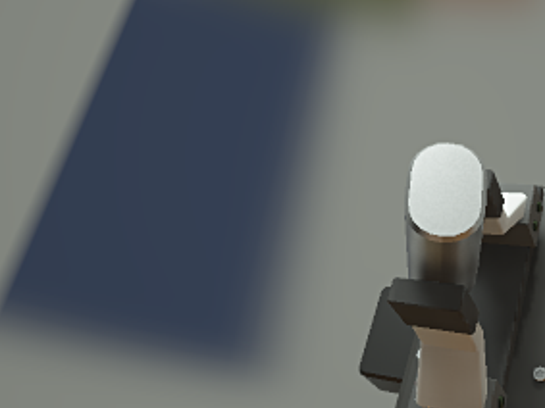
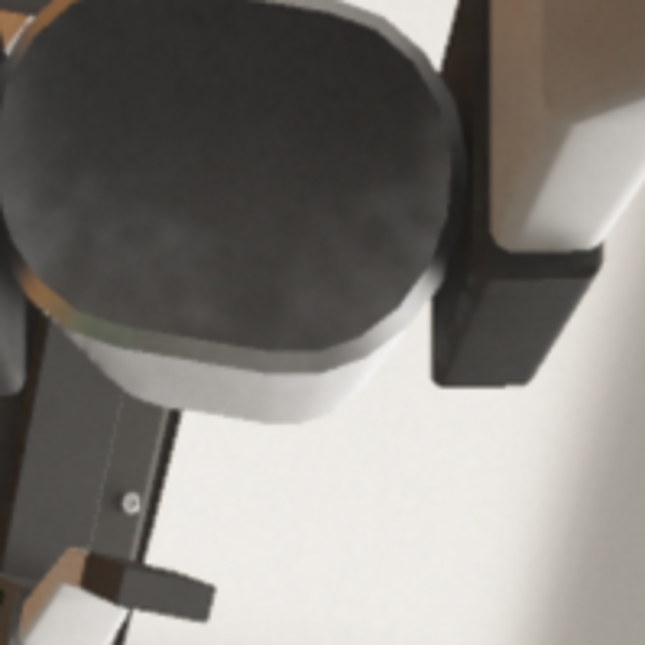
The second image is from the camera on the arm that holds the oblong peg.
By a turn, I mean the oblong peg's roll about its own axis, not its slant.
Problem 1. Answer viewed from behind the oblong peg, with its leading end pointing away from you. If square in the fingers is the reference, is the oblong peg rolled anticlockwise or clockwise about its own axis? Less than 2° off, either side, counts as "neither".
Clockwise

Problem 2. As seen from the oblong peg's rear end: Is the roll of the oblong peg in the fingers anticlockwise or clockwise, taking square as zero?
Clockwise
